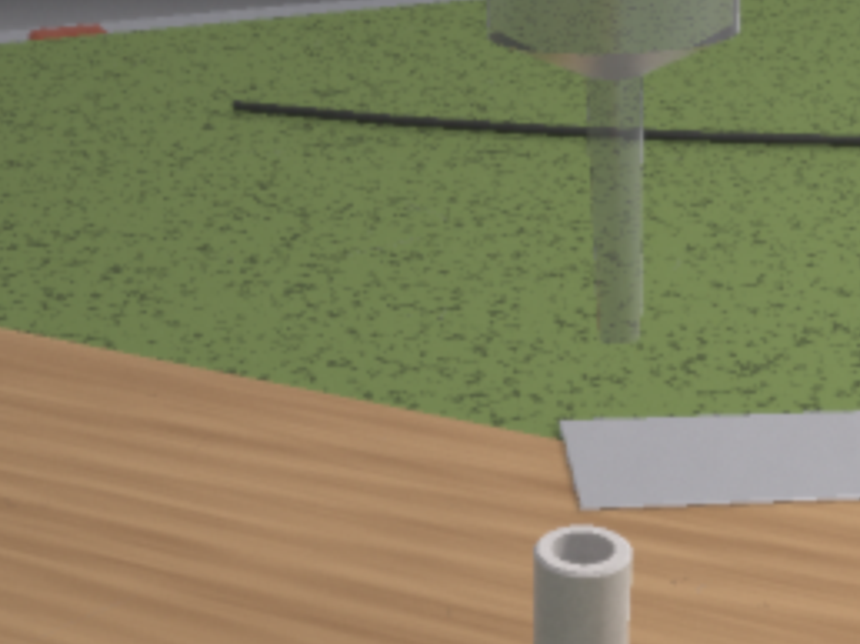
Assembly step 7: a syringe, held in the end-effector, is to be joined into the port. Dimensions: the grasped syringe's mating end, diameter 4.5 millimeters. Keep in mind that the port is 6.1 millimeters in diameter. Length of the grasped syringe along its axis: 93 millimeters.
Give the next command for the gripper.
Swing the syringe's upper end 3° right and 4° toward the camera, pivoting on its tip. Shift the syringe 0.3 cm left and 0.3 cm away from the camera. Then guide it straight in.
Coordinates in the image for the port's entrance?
[583, 548]
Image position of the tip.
[619, 337]
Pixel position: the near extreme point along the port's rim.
[582, 564]
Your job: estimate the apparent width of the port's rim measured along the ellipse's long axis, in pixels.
64
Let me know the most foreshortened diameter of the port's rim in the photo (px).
33
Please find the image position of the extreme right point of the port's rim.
[615, 549]
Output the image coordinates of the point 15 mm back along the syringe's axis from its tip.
[615, 154]
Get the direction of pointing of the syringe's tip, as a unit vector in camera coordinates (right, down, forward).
[0.03, 0.86, 0.52]
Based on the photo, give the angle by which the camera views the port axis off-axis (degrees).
60
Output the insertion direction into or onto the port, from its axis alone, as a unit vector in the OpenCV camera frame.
[-0.03, 0.81, 0.58]
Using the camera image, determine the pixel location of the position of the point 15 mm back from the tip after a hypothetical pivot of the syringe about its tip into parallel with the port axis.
[626, 157]
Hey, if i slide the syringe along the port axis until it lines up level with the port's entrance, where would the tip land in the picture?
[610, 565]
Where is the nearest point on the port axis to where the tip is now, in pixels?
[589, 322]
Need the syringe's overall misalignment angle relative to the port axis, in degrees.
5
